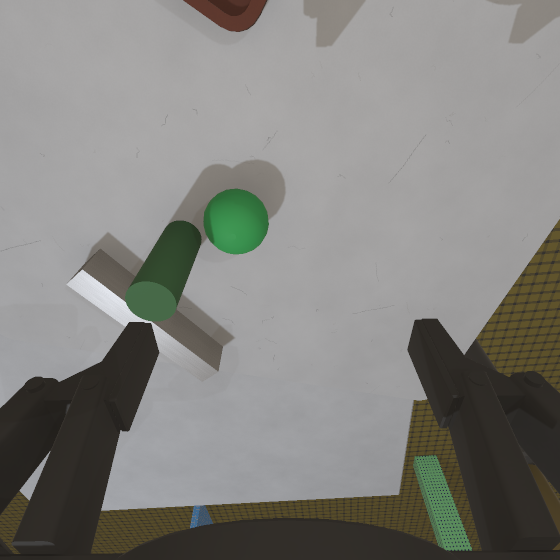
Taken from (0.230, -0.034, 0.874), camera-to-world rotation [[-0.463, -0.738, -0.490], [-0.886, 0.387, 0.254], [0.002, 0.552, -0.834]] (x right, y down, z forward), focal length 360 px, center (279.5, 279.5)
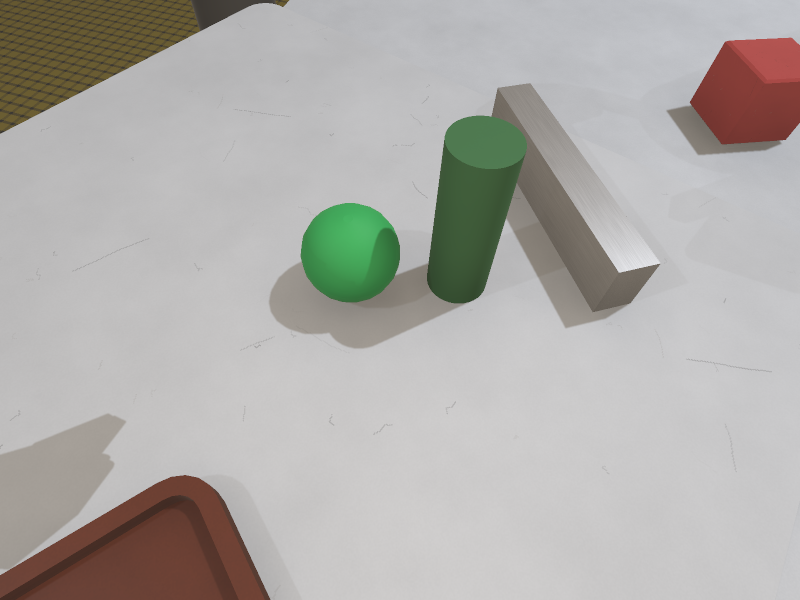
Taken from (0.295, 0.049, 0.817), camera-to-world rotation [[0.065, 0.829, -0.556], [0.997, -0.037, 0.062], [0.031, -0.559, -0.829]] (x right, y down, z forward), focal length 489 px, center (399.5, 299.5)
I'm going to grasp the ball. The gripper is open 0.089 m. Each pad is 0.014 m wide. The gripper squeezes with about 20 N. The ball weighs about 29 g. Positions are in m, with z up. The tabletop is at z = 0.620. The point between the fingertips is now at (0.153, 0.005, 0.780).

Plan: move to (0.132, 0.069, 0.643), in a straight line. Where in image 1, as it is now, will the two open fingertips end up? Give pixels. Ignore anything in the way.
(157, 259) and (277, 257)

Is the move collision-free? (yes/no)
no
